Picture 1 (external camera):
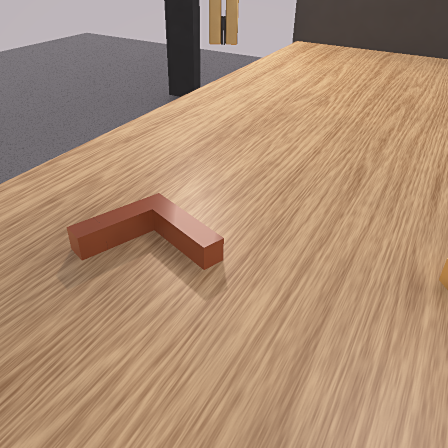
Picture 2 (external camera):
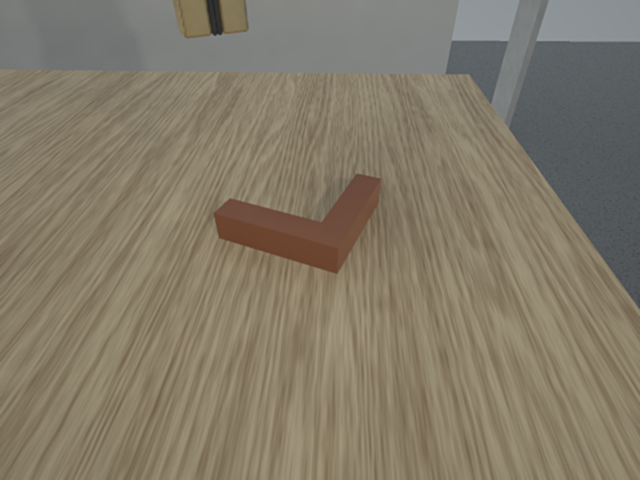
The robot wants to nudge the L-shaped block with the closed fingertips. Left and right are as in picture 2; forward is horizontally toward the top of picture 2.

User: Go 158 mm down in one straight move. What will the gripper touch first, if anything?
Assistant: The table
